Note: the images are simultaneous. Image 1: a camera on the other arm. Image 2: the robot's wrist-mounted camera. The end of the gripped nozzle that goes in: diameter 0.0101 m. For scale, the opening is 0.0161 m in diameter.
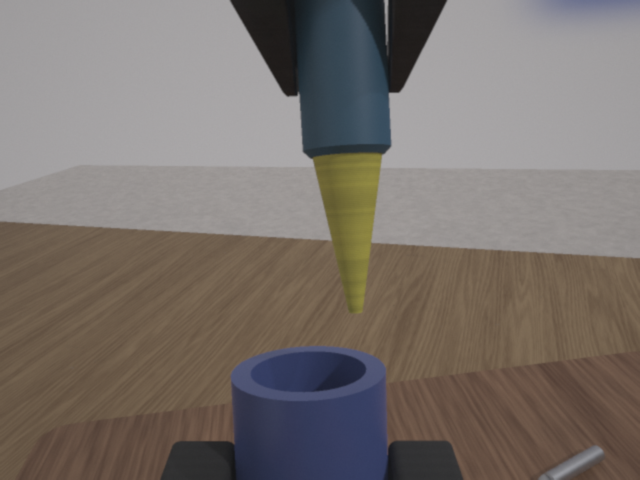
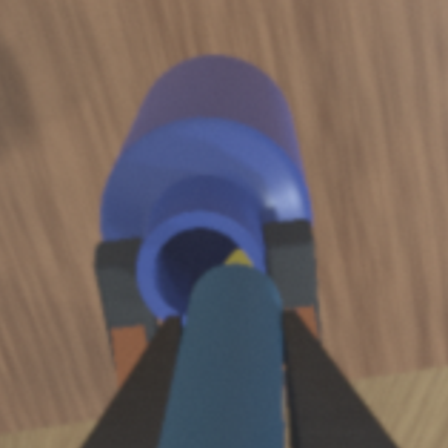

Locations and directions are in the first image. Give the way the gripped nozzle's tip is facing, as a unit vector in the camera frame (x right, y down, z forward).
[0.06, 1.00, 0.08]
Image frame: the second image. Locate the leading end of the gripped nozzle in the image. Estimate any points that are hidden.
(239, 256)
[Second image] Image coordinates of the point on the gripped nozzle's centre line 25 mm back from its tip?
(235, 310)
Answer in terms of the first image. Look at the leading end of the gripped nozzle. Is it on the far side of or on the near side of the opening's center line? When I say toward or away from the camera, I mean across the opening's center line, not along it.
far side
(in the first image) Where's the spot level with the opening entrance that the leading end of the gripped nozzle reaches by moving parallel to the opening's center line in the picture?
(356, 357)
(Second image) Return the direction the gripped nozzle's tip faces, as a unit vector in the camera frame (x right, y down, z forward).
[0.02, -0.32, 0.95]
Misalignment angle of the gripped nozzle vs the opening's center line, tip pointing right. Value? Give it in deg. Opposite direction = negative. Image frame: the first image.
1
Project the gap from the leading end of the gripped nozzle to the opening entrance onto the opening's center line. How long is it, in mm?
6.8 mm
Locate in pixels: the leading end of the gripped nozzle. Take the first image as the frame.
(355, 312)
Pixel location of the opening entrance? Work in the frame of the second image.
(200, 273)
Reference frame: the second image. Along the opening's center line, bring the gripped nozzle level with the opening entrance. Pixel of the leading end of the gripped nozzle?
(240, 242)
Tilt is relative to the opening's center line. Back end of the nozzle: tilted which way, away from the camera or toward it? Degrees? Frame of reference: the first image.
Away from the camera, 2°
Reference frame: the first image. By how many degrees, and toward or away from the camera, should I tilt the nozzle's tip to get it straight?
2 degrees, away from the camera.
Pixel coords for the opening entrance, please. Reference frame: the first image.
(308, 369)
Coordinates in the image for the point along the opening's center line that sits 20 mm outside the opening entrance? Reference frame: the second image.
(196, 318)
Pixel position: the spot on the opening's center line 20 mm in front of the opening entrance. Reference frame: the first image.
(303, 226)
